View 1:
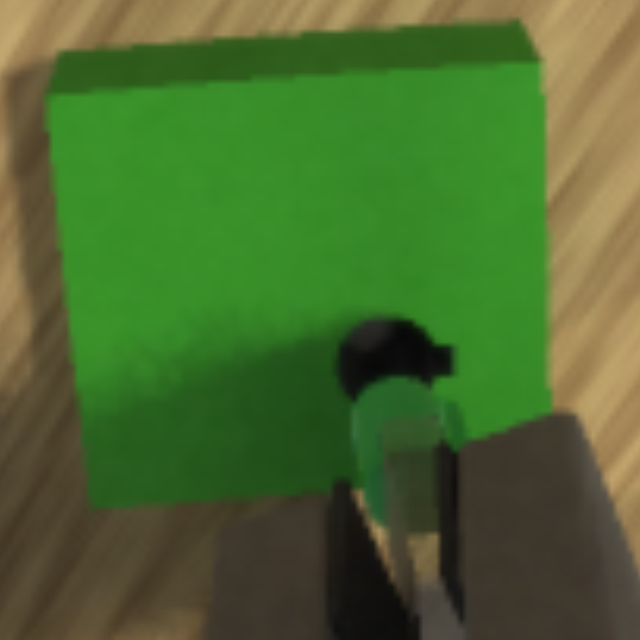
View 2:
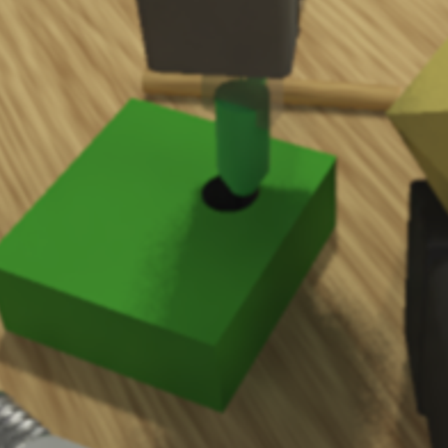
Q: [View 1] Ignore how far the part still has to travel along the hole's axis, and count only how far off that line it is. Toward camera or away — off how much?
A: 2.5 mm away from the camera.
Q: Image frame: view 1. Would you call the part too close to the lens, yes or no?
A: No
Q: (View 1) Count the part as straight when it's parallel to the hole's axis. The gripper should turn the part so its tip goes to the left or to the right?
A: So the tip goes to the right.
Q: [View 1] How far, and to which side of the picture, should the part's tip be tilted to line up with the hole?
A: 2° to the right
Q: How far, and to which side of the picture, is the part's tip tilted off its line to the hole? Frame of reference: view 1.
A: 2° to the left
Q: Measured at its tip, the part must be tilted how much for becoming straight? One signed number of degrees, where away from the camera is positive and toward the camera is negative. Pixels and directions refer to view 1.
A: +3°
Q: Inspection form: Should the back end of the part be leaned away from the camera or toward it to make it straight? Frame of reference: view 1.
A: The back end should be leaned 3° toward the camera.
